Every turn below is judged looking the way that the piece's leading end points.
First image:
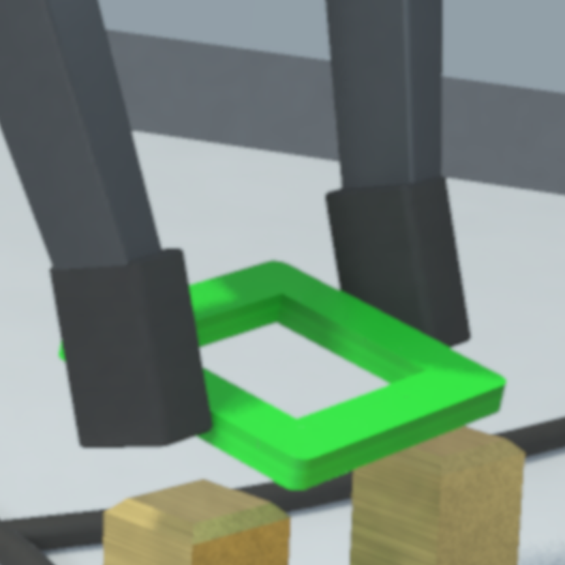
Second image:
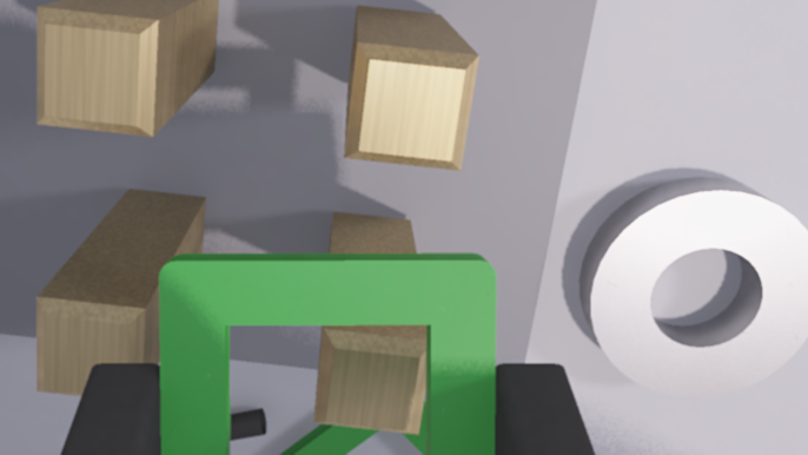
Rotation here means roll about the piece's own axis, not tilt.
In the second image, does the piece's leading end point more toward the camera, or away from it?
away
